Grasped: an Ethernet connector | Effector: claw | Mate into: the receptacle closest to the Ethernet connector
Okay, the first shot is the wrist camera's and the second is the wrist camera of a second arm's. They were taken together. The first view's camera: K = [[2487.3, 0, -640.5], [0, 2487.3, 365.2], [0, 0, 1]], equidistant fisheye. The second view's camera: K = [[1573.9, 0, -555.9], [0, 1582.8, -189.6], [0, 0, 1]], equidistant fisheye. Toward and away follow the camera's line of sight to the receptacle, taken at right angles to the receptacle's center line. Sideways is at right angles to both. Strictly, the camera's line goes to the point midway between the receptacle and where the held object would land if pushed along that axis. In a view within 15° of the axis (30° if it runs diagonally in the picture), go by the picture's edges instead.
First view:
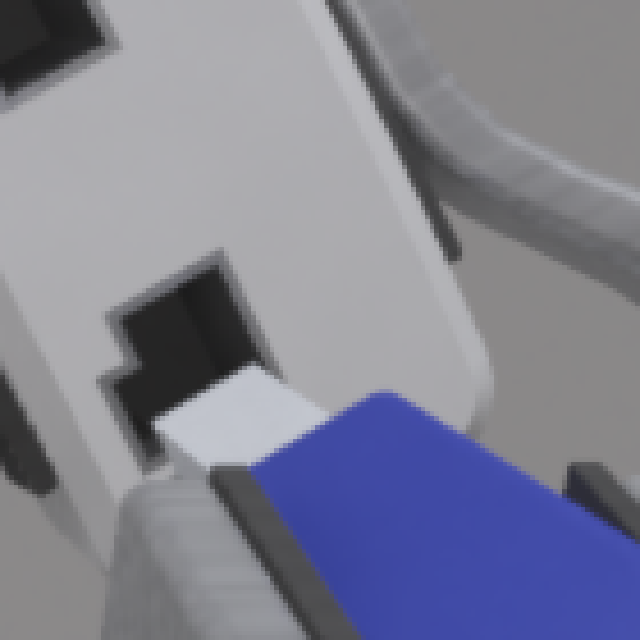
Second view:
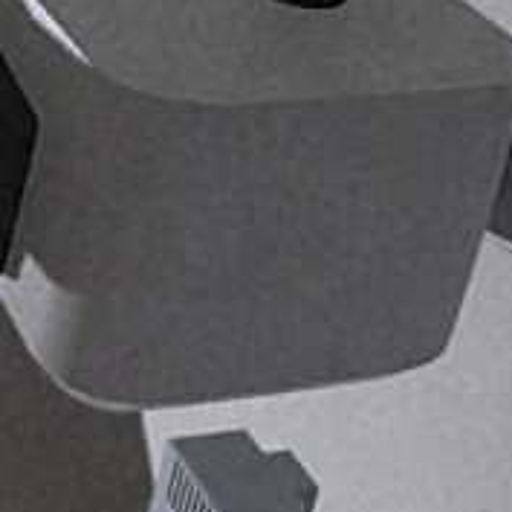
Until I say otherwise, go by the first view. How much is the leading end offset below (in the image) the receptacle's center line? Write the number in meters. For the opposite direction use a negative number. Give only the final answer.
0.0042
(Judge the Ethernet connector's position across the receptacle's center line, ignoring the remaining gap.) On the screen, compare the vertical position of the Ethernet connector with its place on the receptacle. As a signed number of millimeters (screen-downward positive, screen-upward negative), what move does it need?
-4.2 mm
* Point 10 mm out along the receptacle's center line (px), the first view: [258, 404]
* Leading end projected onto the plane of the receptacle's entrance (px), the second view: [294, 294]
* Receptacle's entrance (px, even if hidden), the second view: [234, 284]
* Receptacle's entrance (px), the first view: [209, 377]
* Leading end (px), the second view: [239, 475]
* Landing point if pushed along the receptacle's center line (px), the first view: [170, 432]
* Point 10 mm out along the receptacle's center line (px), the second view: [200, 407]
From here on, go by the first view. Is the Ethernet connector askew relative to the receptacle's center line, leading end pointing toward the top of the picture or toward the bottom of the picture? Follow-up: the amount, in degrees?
3° up
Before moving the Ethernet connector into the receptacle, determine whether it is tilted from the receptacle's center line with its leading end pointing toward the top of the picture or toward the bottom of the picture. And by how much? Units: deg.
3° up
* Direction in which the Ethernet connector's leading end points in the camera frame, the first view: [0.01, -0.22, 0.98]
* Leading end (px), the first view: [243, 480]
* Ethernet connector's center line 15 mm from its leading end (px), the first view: [338, 558]
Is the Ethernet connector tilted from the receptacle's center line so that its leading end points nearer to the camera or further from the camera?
Nearer
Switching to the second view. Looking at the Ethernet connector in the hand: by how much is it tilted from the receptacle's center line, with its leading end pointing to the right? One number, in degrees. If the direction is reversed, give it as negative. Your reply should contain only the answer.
-3
